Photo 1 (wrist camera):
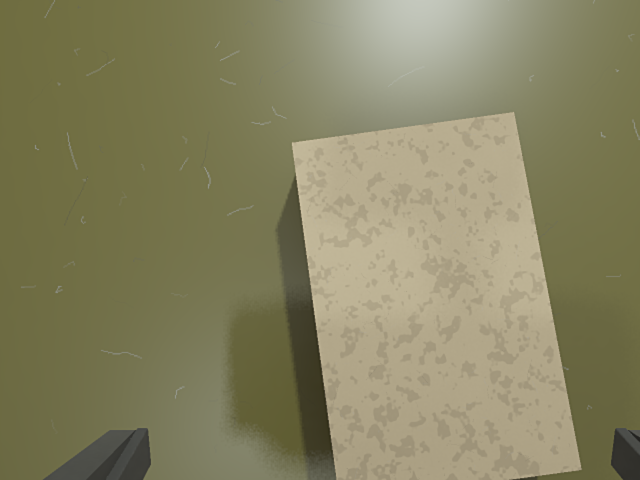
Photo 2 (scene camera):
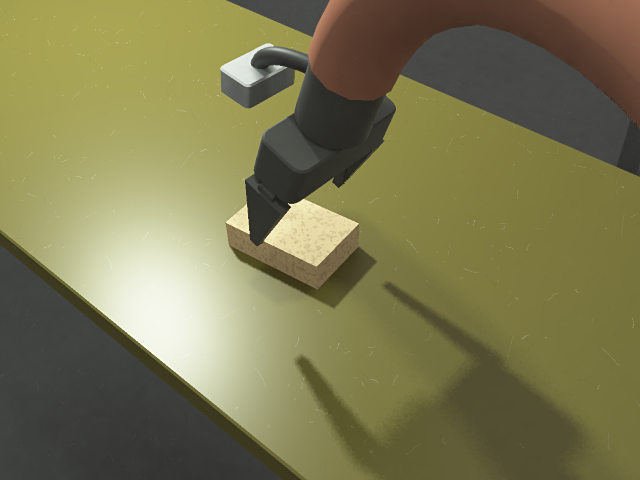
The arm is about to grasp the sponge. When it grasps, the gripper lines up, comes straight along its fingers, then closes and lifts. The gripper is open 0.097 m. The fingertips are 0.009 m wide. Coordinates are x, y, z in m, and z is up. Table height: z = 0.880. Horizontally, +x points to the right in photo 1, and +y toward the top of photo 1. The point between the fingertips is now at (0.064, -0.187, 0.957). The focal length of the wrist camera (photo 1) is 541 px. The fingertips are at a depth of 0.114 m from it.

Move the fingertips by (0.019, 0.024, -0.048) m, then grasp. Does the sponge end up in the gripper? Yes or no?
Yes

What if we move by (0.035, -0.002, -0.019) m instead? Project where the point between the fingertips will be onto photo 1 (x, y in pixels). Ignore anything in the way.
(515, 433)

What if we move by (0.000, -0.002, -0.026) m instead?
(370, 428)
